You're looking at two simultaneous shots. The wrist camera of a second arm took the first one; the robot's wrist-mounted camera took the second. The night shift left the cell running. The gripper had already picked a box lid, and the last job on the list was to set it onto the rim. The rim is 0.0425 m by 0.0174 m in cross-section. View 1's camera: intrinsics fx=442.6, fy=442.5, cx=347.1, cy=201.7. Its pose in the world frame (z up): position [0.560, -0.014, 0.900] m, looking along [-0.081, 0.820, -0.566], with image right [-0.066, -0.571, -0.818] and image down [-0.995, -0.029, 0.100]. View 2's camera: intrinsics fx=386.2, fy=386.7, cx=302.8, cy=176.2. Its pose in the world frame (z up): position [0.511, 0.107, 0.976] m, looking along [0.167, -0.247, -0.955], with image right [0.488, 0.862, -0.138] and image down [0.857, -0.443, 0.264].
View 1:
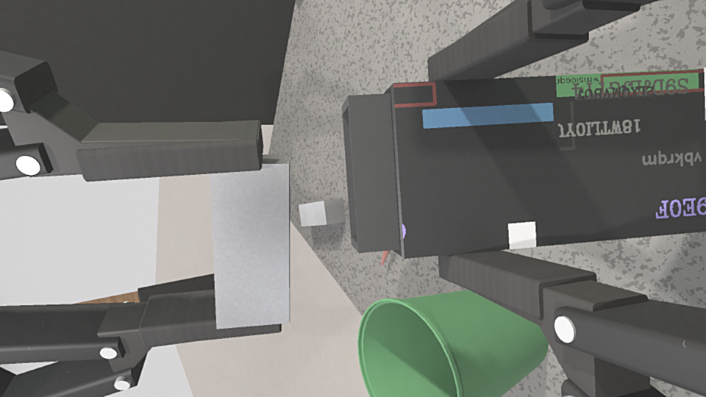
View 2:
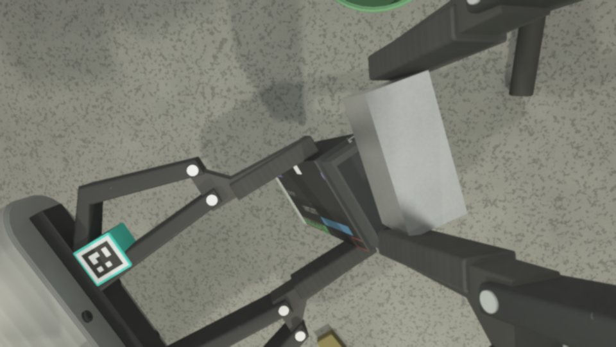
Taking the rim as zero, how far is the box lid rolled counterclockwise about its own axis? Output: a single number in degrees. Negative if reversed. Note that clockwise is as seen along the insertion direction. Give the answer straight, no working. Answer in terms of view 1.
-11
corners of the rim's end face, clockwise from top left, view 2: x=331, y=161, x=365, y=138, x=415, y=226, x=383, y=251
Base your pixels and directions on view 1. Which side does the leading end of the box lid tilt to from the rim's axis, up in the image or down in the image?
down
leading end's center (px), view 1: x=286, y=235
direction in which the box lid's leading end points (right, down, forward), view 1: [0.98, -0.02, 0.22]
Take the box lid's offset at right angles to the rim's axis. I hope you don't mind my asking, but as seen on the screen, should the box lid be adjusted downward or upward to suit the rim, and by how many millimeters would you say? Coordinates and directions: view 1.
Upward, 16 mm
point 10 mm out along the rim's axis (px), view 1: x=315, y=178
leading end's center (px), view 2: x=388, y=152
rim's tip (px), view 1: x=349, y=175
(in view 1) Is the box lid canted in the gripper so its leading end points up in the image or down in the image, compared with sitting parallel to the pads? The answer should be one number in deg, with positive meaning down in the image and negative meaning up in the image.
6
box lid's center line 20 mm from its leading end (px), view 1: x=216, y=238
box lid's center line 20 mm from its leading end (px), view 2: x=418, y=156
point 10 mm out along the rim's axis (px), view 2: x=387, y=197
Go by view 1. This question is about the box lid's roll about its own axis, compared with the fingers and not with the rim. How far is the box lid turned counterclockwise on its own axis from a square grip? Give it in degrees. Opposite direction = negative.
18
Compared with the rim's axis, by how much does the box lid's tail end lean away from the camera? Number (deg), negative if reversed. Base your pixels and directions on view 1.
-7
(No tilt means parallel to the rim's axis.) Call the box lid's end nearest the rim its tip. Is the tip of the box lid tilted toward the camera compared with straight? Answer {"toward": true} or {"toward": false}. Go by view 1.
{"toward": false}
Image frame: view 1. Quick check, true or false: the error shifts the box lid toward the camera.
False
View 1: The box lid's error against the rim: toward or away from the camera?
Away
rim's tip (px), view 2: x=374, y=195
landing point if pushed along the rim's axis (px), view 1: x=351, y=230
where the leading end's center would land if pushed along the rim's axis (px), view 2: x=364, y=154
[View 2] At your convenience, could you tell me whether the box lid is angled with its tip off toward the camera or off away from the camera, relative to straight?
Away
